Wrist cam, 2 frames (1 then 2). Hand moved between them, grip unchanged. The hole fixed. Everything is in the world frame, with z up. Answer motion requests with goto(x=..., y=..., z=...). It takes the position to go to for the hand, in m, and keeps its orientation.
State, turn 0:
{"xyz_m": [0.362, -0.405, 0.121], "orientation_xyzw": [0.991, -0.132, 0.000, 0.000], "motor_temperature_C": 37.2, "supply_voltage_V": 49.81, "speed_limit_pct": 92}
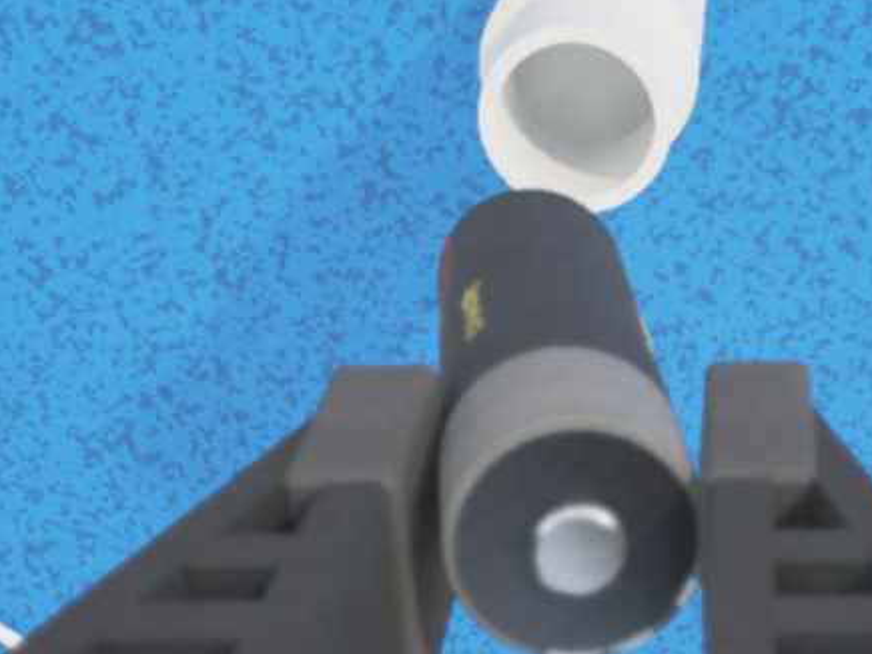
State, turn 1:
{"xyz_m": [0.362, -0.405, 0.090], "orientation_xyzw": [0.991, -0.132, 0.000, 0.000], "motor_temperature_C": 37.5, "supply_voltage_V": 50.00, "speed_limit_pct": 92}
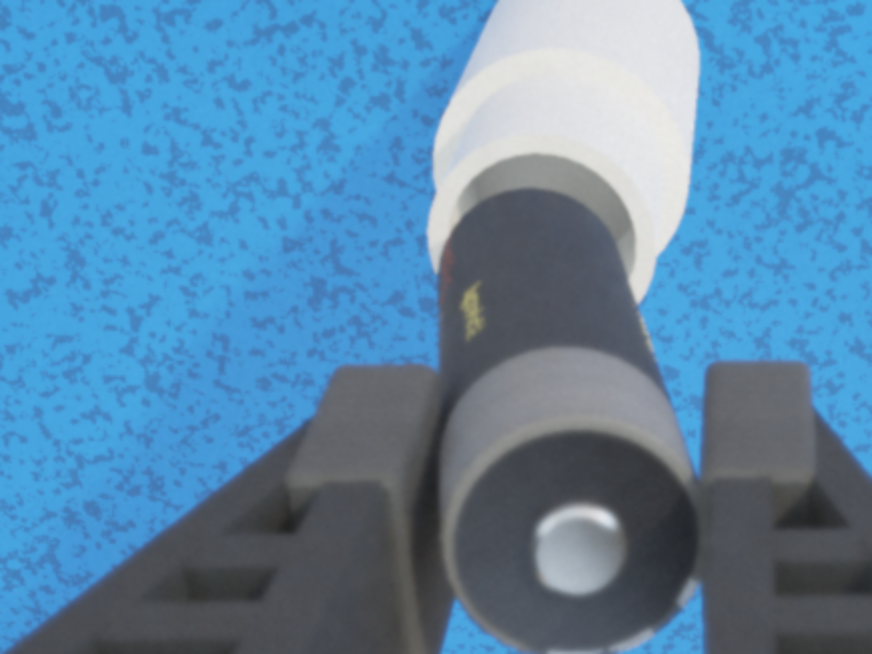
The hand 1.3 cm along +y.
goto(x=0.362, y=-0.392, z=0.090)

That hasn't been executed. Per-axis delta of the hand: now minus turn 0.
[0.000, 0.000, -0.031]
